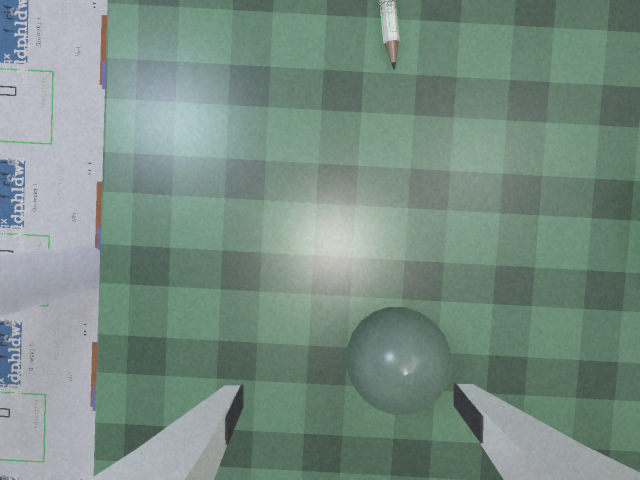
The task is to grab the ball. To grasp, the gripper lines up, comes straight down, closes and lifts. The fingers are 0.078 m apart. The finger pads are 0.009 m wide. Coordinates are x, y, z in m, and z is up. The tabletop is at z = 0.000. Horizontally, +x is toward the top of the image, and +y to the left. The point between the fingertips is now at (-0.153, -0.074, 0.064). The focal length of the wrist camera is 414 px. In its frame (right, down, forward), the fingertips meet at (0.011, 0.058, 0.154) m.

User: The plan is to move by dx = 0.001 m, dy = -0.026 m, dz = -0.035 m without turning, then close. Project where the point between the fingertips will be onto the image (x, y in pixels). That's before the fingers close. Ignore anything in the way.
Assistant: (399, 359)

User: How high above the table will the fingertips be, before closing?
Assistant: 0.029 m

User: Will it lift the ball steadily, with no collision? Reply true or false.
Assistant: true

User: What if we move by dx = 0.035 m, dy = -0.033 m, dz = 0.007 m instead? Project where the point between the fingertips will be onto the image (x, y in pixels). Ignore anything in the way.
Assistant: (445, 305)

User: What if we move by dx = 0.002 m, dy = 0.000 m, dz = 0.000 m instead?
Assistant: (348, 389)

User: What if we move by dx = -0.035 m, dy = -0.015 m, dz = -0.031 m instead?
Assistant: (376, 441)

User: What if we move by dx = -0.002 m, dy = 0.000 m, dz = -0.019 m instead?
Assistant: (345, 381)
